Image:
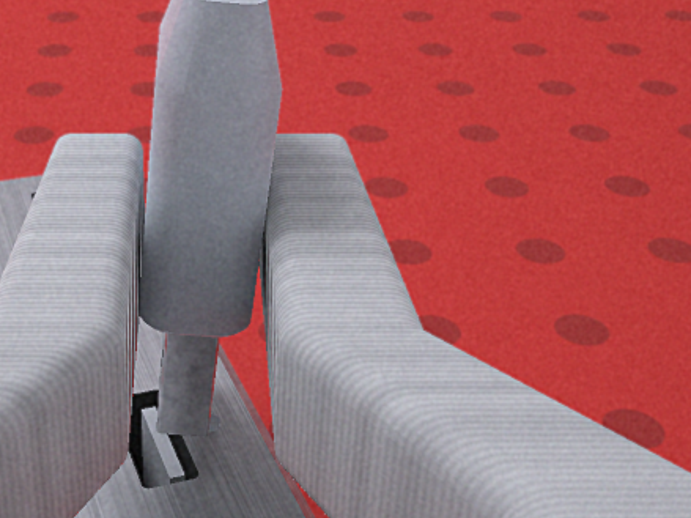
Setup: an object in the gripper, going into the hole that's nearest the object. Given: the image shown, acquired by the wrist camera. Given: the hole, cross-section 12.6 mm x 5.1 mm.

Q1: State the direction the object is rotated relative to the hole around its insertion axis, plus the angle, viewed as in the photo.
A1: clockwise, 17.5°

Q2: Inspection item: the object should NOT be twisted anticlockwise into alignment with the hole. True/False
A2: False

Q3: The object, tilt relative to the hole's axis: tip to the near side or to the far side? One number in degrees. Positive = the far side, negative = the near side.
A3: -1.5

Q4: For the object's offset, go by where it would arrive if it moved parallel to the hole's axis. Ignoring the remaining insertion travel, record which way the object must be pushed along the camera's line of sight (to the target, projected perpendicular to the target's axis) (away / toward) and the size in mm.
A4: Toward, 2 mm

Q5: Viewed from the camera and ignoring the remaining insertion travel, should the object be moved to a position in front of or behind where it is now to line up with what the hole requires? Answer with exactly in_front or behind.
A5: in_front

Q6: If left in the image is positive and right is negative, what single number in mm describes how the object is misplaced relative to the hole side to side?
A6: -3 mm

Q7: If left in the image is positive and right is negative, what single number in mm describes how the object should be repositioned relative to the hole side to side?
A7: +3 mm
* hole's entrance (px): (152, 436)
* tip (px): (183, 394)
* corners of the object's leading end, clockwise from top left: (160, 353), (207, 356), (208, 438), (156, 435)
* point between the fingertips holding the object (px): (201, 198)
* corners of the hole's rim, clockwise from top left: (108, 398), (160, 388), (200, 477), (143, 489)
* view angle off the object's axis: 52.5°
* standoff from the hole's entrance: 3 mm
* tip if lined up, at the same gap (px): (152, 412)
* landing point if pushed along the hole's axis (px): (183, 417)
